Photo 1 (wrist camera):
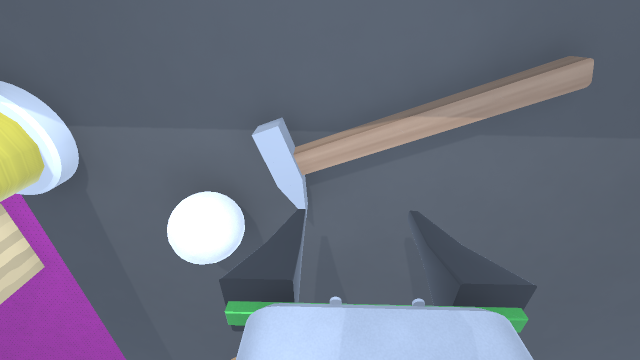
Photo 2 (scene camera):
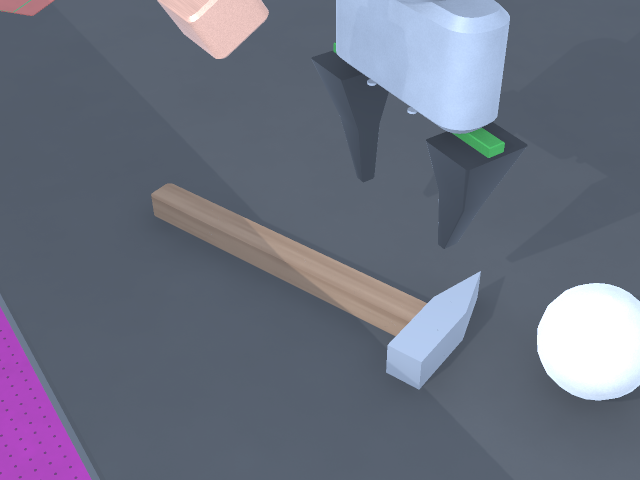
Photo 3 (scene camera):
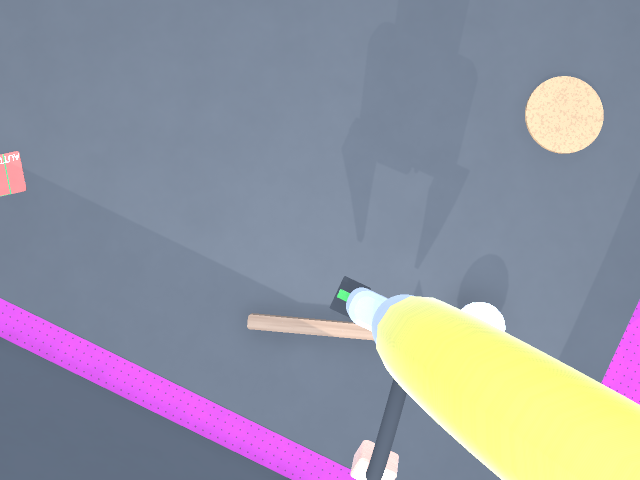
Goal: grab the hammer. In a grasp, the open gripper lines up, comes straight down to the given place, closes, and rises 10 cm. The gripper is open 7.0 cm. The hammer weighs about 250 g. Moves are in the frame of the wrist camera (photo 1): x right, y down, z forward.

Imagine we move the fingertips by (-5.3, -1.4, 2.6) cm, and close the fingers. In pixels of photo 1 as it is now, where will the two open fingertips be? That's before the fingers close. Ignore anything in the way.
(240, 191) and (329, 193)

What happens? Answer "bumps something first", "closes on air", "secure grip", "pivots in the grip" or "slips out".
closes on air

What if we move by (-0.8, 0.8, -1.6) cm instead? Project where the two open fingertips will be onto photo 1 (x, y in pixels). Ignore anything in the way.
(292, 229) and (404, 231)

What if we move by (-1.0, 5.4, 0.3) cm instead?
(291, 290) and (392, 293)
